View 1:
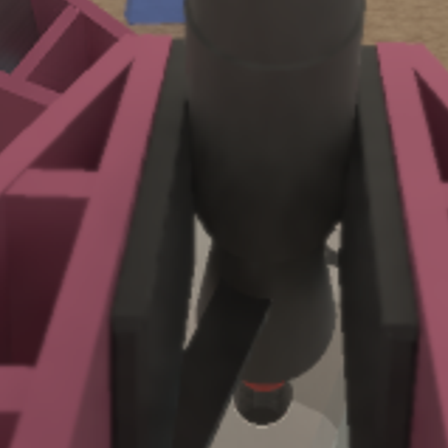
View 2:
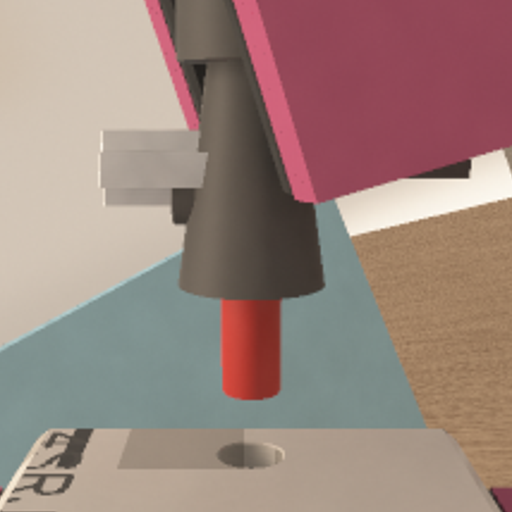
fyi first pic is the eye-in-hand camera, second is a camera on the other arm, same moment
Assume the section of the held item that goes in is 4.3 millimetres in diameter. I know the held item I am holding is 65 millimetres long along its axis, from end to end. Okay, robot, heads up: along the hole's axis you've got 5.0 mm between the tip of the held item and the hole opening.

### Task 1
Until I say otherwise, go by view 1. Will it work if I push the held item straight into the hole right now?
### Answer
Yes. It's lined up and straight, so slide it straight in.
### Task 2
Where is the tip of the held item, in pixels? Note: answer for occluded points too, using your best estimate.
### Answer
(264, 364)
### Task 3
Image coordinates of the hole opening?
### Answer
(262, 393)
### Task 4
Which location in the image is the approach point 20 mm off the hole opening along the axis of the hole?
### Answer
(267, 259)
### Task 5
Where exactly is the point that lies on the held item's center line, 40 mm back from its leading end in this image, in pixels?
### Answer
(274, 14)
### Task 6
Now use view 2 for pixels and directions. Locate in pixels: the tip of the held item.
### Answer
(251, 390)
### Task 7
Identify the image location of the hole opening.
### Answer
(250, 454)
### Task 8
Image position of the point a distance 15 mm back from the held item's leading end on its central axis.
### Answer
(251, 186)
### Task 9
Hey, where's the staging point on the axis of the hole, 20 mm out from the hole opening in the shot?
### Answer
(251, 186)
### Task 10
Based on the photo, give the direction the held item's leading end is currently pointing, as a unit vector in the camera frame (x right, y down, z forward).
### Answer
[0.00, 0.97, 0.23]
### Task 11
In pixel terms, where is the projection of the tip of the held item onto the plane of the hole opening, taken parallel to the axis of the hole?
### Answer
(251, 453)
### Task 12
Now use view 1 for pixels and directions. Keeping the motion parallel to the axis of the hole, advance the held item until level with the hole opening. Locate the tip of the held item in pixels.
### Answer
(263, 394)
